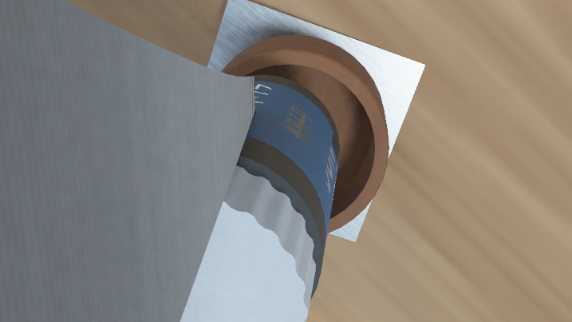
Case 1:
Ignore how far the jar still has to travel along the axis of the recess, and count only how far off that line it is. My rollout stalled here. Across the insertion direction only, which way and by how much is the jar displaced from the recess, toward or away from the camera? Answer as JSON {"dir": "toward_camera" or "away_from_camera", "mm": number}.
{"dir": "toward_camera", "mm": 2.3}
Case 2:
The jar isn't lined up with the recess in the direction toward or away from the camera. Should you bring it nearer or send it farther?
Farther
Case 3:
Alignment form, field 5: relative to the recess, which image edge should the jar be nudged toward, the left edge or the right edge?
Right edge
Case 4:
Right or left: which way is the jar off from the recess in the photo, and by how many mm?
Left, 4.5 mm
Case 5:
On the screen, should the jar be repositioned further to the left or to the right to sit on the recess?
It should be repositioned further to the right.
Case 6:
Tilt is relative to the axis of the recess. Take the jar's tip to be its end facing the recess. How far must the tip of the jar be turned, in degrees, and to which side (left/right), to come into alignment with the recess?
2 degrees, left
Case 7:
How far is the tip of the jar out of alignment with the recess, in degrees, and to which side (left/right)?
2 degrees, right
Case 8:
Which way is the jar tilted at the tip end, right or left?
Right
